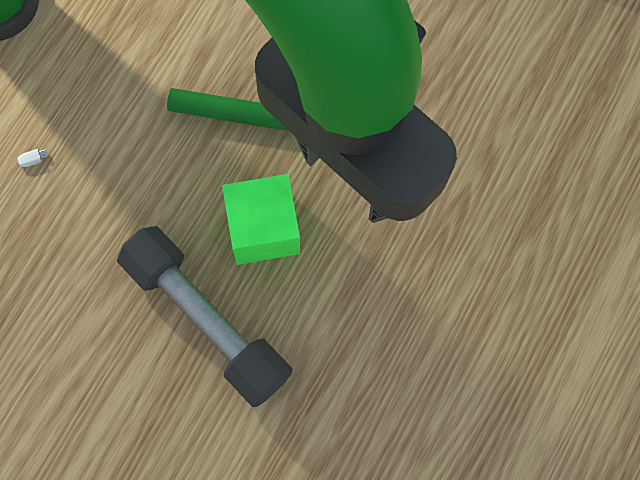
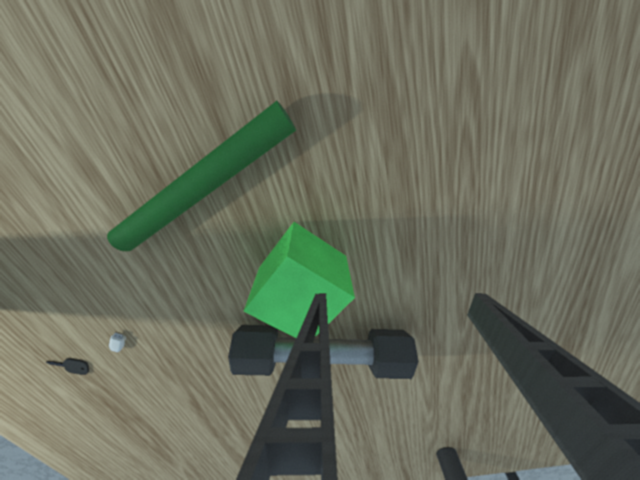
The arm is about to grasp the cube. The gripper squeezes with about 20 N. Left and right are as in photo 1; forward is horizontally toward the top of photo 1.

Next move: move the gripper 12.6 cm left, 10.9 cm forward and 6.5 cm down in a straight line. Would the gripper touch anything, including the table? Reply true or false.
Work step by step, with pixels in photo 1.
Path of the gripper's tip: (344, 187) to (202, 94)
Height above the table: 11.7 cm to 5.3 cm
Nothing is in the way.
Answer: false
